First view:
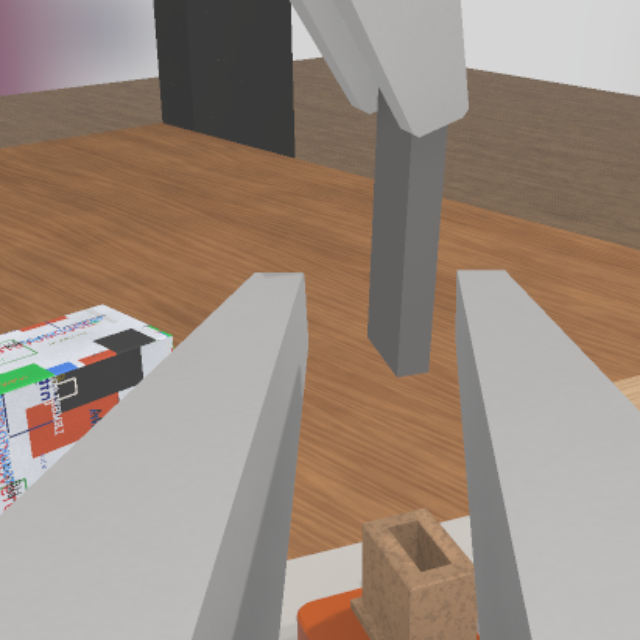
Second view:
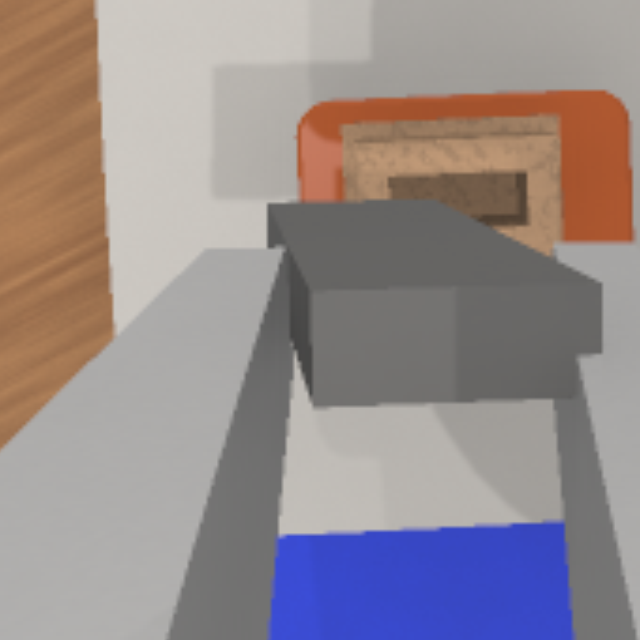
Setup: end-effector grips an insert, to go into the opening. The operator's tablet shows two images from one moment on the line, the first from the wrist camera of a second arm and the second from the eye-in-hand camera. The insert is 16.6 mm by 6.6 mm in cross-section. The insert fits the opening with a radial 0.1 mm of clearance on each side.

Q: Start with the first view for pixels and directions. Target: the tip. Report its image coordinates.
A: (397, 354)
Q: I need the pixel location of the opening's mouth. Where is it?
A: (419, 545)
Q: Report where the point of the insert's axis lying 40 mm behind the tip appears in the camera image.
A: (408, 163)
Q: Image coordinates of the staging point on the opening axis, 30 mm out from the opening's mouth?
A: (422, 414)
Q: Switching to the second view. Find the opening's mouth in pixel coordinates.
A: (458, 201)
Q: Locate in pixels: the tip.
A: (350, 233)
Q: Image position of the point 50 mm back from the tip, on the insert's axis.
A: (406, 291)
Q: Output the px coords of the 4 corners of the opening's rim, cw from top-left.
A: (388, 176), (526, 170), (528, 226), (390, 232)
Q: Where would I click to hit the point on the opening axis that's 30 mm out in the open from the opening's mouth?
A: (468, 220)
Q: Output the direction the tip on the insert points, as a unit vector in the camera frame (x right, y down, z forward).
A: [-0.19, -0.14, 0.97]
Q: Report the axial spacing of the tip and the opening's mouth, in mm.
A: 37.8 mm
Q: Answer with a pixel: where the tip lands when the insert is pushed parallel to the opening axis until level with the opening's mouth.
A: (359, 206)
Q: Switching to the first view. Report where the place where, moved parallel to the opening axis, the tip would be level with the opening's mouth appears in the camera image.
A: (395, 515)
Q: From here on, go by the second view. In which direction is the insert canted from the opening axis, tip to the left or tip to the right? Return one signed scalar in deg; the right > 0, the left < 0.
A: -6
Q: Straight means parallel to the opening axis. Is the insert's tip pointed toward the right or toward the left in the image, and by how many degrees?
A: Toward the left, 6°
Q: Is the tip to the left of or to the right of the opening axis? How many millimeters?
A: Left, 12.1 mm
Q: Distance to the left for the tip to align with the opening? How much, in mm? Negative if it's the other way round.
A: -12.1
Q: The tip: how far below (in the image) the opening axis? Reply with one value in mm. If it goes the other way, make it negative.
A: 0.5
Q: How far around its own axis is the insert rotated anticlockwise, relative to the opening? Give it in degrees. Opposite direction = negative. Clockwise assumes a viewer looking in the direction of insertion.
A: -2
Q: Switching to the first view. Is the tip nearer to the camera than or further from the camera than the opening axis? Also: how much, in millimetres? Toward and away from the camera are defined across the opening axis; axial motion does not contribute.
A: Further, 11.0 mm
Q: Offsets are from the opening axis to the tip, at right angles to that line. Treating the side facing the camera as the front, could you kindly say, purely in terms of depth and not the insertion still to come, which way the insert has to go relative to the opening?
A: Toward the front
